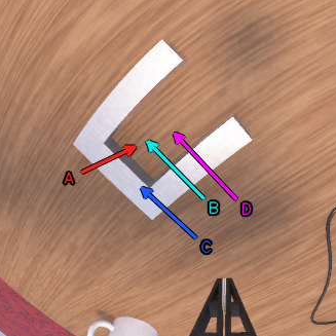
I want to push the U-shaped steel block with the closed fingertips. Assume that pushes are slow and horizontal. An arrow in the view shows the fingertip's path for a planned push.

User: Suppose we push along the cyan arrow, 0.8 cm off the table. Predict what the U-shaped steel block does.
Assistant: It slides along with almost no turn.
